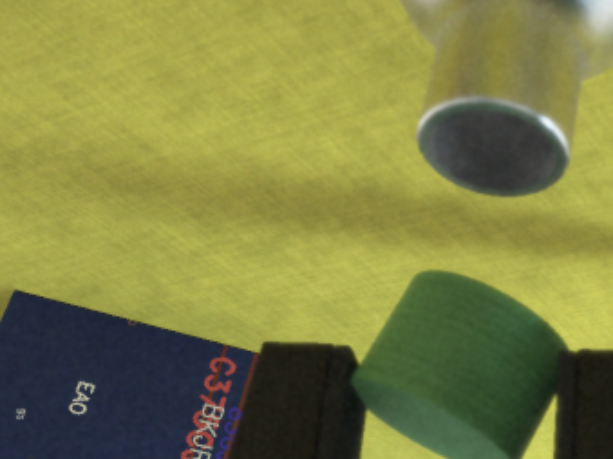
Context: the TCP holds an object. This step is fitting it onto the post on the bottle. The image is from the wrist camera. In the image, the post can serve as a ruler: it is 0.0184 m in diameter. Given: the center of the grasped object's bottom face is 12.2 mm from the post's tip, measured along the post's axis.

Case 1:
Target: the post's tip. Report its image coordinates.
(492, 152)

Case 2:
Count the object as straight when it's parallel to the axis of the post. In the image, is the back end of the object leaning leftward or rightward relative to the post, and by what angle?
Leftward, 18.4°

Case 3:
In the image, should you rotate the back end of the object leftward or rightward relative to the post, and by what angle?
Rightward, 18.4°

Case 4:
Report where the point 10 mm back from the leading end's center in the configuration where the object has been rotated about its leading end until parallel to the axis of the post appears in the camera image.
(480, 391)

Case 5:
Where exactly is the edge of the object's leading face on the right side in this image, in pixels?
(572, 363)

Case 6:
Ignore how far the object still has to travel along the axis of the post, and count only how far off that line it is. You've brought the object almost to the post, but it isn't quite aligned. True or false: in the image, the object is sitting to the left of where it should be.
False

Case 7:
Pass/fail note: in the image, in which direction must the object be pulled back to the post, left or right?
Left

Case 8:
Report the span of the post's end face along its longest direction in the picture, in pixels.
156 px

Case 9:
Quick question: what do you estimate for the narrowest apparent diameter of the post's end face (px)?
95 px

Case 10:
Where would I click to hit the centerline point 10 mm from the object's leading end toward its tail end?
(455, 387)

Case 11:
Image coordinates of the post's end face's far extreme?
(485, 196)

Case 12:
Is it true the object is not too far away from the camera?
No

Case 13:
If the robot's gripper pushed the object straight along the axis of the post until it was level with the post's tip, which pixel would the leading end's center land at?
(506, 244)

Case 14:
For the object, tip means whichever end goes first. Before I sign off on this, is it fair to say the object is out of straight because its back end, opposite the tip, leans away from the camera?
Yes

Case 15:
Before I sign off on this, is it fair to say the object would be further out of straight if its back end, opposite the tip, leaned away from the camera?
Yes

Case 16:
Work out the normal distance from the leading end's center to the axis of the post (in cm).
2.0 cm
